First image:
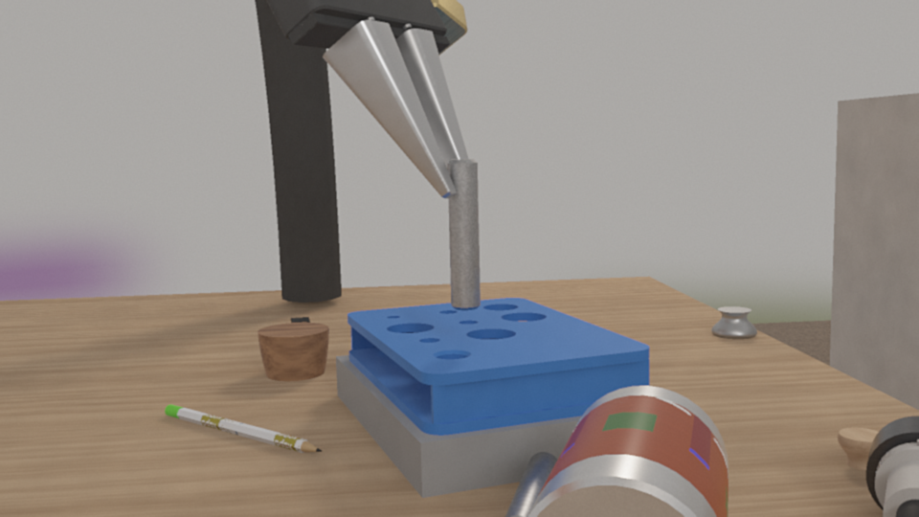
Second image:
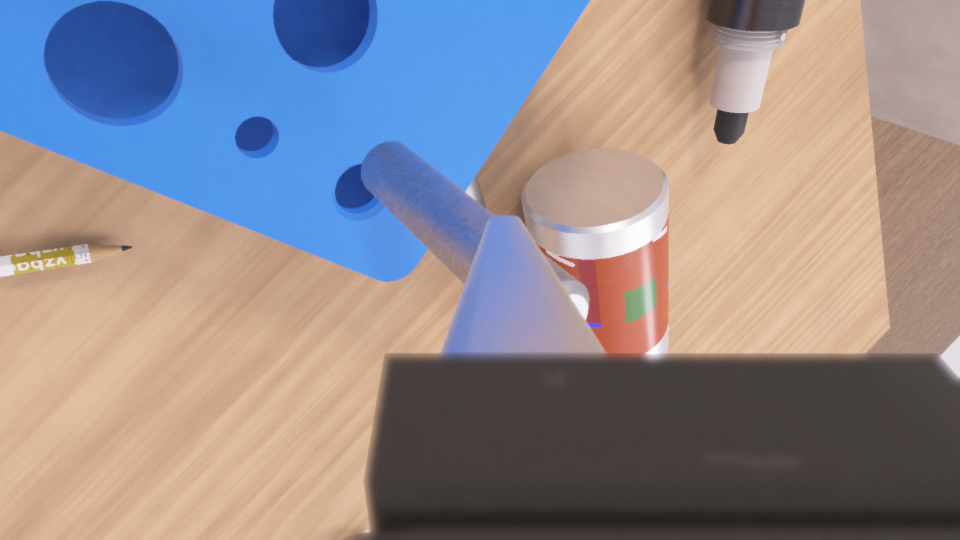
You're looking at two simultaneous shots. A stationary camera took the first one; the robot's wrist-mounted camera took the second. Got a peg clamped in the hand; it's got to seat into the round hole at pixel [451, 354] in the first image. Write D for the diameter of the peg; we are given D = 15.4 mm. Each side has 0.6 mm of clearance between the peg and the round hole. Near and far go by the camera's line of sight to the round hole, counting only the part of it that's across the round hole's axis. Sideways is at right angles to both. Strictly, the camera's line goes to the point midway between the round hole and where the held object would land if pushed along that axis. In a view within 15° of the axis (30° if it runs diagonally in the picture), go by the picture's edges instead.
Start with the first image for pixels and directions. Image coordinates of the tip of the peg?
(465, 308)
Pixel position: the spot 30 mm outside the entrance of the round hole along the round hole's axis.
(450, 296)
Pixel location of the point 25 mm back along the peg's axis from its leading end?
(464, 260)
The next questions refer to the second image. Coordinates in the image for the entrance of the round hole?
(362, 191)
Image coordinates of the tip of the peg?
(385, 166)
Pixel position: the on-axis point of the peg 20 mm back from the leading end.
(419, 196)
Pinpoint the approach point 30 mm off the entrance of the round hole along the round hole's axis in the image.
(406, 234)
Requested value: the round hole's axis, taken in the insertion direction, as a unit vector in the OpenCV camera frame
[-0.51, -0.48, 0.71]
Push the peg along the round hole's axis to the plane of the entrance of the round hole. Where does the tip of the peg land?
(354, 139)
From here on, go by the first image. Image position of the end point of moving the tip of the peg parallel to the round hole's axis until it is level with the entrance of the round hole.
(466, 347)
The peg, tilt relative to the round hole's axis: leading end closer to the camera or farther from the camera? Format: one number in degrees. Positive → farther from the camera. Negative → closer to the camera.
0
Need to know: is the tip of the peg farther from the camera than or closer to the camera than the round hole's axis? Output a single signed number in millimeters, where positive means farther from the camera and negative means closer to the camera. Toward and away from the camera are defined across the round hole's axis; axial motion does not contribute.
14.9
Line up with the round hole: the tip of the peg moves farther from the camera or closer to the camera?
Closer
